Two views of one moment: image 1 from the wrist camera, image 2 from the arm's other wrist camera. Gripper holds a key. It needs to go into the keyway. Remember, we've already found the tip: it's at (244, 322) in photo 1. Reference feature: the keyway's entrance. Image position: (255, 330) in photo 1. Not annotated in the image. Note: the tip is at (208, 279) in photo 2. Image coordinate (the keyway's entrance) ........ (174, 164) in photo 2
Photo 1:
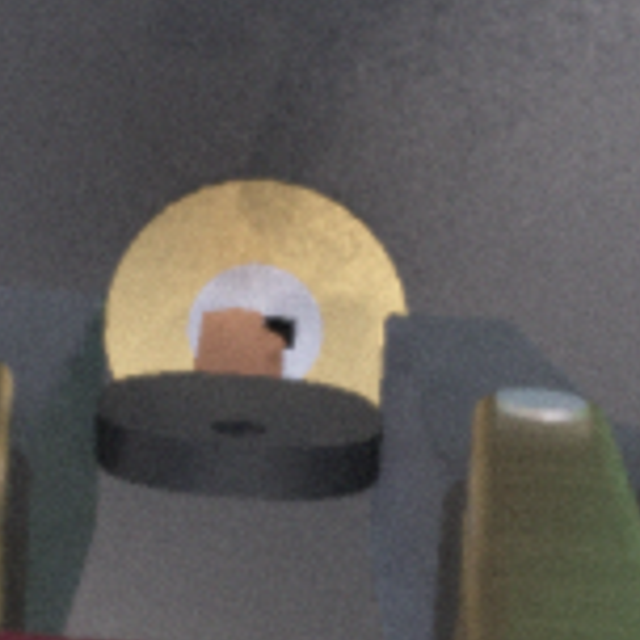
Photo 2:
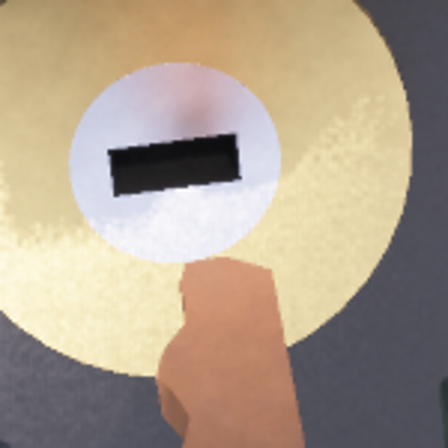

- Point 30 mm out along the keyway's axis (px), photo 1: (253, 400)
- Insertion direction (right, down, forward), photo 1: [0.09, -0.12, 0.99]
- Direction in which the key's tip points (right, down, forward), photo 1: [0.09, -0.12, 0.99]
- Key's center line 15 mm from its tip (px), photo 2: (222, 387)
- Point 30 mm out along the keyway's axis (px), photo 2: (197, 367)
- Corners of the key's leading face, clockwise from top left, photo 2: (186, 261), (224, 256), (229, 296), (192, 301)
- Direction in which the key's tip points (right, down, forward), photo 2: [0.01, -0.54, 0.84]
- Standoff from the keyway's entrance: 11.8 mm
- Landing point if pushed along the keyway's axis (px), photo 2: (198, 205)
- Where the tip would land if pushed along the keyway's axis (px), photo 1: (245, 299)

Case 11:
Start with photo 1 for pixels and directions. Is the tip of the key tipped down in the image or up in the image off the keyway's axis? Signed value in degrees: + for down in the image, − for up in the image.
0

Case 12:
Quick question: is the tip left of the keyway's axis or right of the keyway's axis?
Left

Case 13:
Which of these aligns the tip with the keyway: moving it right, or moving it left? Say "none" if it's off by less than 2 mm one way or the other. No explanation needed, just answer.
none

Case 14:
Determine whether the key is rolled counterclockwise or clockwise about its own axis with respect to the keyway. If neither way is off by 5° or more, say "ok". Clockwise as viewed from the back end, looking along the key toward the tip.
ok

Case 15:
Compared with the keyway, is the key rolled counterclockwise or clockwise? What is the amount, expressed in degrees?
1° counterclockwise

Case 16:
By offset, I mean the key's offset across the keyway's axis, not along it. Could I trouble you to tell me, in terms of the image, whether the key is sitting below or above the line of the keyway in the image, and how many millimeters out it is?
Above, 3.1 mm

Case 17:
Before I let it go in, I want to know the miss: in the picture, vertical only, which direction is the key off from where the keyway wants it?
Up
